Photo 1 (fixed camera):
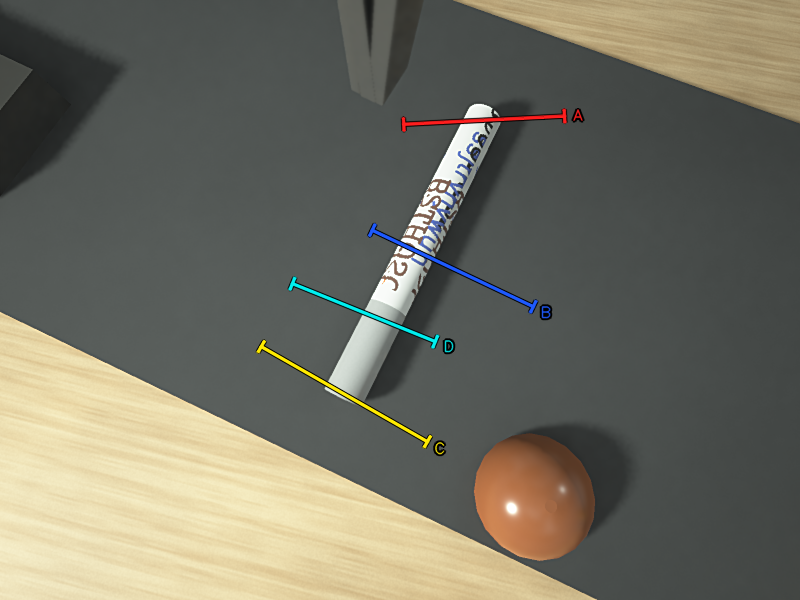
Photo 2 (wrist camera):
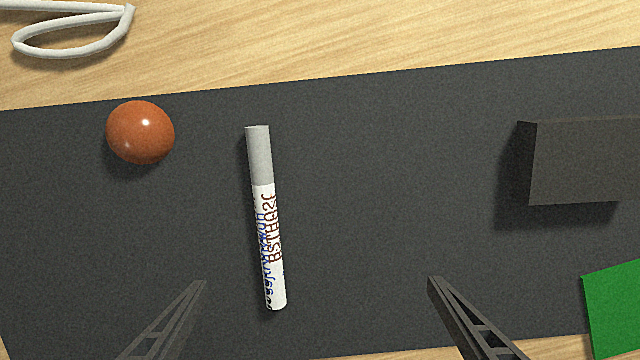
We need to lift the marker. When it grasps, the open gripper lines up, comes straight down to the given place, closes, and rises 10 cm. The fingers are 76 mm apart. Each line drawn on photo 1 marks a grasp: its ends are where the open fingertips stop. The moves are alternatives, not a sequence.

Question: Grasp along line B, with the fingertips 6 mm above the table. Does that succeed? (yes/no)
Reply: yes

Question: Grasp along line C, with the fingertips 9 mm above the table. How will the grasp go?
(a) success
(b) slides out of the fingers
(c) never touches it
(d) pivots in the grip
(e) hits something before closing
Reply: a
